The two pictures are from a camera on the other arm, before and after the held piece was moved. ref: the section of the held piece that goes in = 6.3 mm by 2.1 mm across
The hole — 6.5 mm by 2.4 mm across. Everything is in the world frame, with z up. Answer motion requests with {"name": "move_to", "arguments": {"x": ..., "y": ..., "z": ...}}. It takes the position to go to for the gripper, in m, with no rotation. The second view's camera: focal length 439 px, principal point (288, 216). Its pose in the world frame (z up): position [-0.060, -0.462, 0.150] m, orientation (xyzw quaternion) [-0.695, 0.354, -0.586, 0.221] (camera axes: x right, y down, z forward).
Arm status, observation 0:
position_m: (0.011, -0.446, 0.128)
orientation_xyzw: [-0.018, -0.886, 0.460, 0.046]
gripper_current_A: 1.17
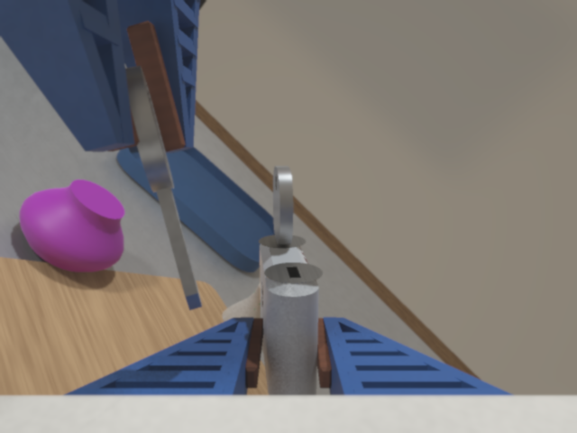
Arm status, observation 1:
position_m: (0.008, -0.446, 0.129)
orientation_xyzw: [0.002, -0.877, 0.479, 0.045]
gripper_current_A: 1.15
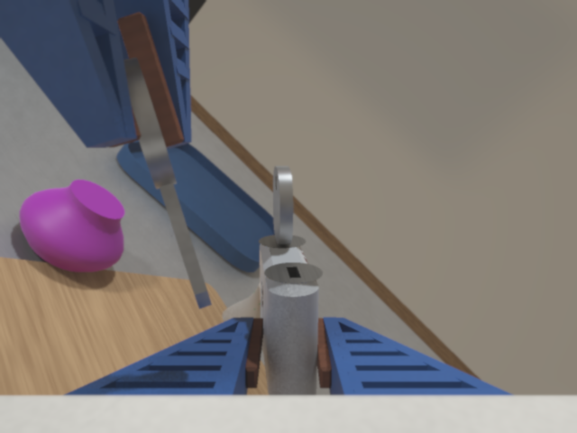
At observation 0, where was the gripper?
(0.011, -0.446, 0.128)
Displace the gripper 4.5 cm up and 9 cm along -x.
{"name": "move_to", "arguments": {"x": -0.082, "y": -0.446, "z": 0.174}}
